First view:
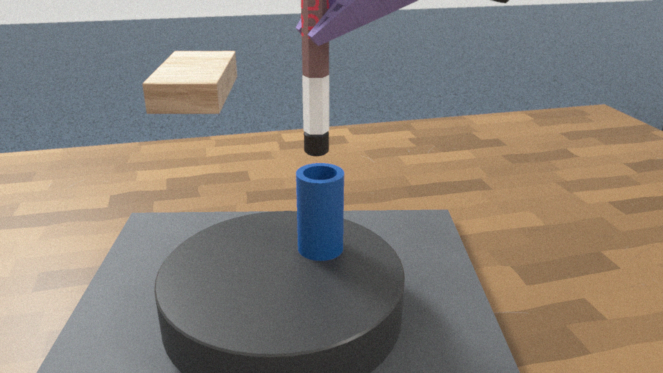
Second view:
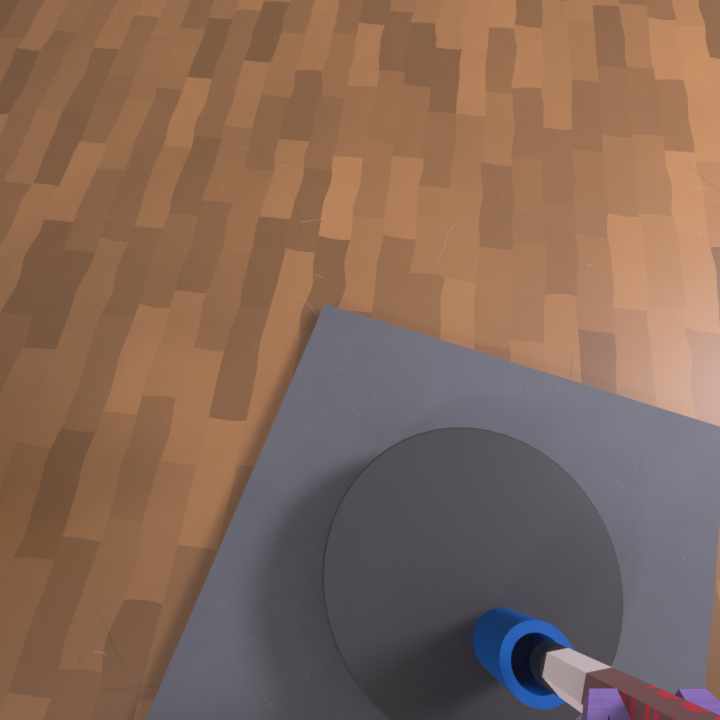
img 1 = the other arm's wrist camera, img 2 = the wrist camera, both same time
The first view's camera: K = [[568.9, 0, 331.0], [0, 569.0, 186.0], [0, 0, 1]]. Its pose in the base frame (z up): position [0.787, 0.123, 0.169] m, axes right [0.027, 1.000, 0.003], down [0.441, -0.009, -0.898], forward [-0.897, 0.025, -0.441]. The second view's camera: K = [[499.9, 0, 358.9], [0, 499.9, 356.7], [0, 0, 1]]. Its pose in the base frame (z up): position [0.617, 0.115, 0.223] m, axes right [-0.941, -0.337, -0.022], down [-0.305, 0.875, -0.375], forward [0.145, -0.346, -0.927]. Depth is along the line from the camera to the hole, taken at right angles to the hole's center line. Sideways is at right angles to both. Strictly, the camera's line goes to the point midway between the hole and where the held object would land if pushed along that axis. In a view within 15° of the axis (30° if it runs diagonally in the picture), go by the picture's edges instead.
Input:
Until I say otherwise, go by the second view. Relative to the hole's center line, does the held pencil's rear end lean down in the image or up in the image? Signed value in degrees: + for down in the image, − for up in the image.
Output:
0
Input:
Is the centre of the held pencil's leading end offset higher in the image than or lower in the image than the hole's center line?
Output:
Higher
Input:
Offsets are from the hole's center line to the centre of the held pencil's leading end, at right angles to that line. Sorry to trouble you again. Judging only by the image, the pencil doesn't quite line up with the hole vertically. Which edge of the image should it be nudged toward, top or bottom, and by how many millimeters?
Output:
Bottom, 1.3 mm
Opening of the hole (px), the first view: [320, 172]
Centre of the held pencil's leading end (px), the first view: [316, 152]
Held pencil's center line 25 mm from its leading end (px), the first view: [315, 94]
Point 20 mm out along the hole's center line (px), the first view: [319, 128]
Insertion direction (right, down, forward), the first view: [0.00, 0.90, 0.44]
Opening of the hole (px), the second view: [538, 663]
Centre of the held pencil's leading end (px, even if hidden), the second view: [550, 664]
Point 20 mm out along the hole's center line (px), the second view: [565, 680]
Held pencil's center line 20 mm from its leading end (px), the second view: [581, 682]
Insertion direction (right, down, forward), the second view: [0.02, 0.37, 0.93]
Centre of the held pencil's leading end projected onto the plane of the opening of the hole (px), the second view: [538, 657]
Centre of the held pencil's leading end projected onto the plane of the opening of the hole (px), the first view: [316, 173]
